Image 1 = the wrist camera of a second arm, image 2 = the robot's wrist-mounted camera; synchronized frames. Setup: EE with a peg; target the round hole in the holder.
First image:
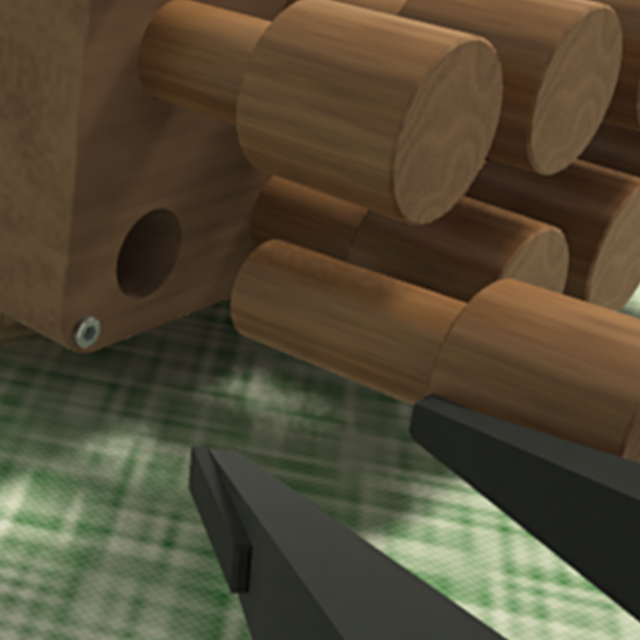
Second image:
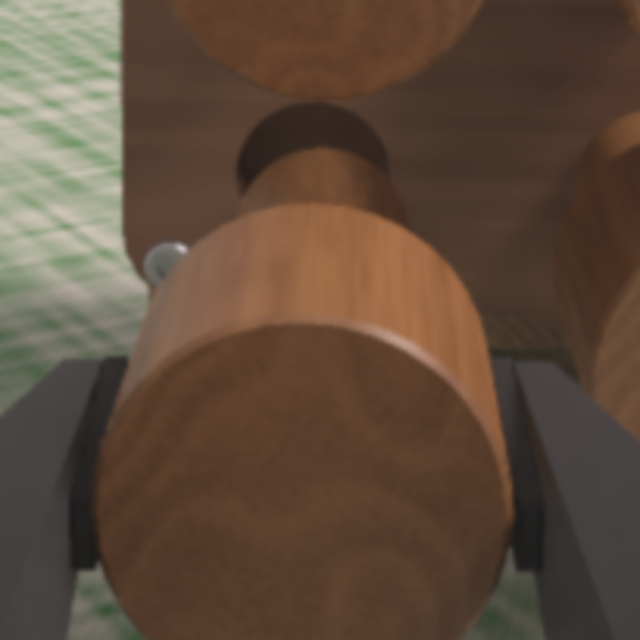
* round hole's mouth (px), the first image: (149,254)
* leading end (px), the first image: (264,288)
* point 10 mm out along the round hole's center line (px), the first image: (192,273)
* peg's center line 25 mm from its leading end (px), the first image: (395,338)
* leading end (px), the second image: (322,232)
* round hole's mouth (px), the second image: (313,176)
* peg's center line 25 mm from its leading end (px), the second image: (316,315)
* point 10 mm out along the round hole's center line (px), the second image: (313,206)
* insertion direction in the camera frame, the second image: [-0.01, -0.28, 0.96]
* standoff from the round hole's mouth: 24 mm
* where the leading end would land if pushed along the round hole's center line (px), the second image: (321,156)
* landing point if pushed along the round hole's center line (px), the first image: (154,240)

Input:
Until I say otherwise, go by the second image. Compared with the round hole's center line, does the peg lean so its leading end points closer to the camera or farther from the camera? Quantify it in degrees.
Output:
4° farther

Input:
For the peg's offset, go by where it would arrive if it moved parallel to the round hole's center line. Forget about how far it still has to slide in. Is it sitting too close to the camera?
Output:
Yes

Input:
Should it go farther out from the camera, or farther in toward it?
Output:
Farther out from the camera, 2 mm.

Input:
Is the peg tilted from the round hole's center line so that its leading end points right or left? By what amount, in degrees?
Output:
1° right
